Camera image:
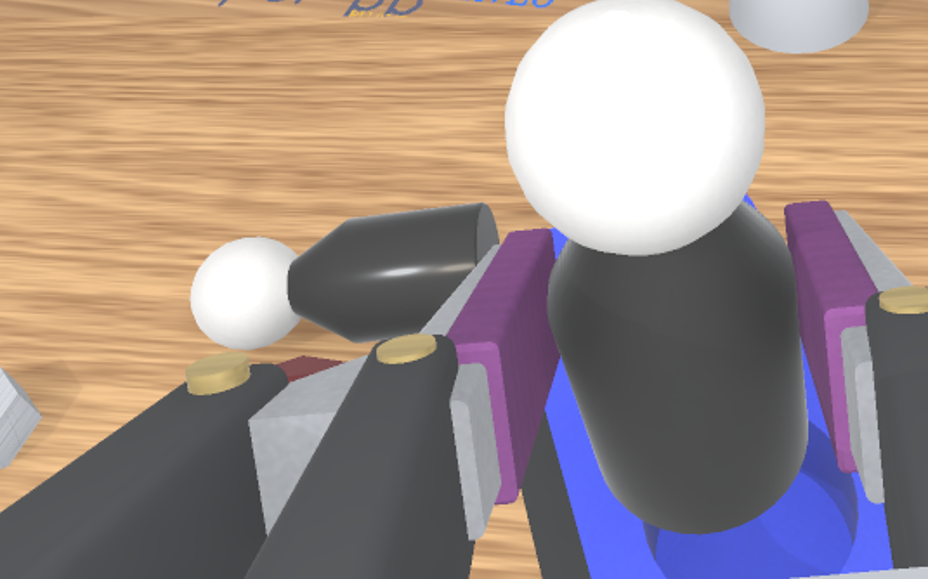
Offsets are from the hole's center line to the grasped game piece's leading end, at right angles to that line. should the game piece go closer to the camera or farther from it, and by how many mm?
closer to the camera, 5.6 mm
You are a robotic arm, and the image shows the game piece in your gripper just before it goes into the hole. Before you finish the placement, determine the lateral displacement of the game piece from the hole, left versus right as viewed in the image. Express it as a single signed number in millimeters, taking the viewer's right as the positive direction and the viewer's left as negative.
-4.8 mm
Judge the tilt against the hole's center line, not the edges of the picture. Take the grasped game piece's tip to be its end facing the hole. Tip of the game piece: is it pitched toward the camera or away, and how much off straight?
Toward, 3.8°
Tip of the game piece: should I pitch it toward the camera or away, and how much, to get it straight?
Away, 3.8°
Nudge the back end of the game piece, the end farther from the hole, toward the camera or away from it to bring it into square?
Toward the camera
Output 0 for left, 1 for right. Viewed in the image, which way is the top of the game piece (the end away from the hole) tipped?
0
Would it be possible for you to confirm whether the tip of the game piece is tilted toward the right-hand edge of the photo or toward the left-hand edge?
It is tilted toward the right-hand edge.
